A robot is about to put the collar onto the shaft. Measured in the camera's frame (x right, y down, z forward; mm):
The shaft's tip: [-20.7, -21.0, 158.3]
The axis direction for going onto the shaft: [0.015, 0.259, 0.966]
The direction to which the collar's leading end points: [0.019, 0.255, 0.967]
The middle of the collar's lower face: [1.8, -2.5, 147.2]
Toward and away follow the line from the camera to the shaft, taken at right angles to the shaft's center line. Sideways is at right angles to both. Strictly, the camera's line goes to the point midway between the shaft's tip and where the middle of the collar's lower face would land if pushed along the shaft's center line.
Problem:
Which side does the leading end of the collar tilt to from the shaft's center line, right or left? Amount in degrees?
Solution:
0°
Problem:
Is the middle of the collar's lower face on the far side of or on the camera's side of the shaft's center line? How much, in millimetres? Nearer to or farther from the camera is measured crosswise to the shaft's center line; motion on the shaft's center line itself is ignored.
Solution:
25 mm to the camera's side
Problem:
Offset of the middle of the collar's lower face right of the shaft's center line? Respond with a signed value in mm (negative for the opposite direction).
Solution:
+17
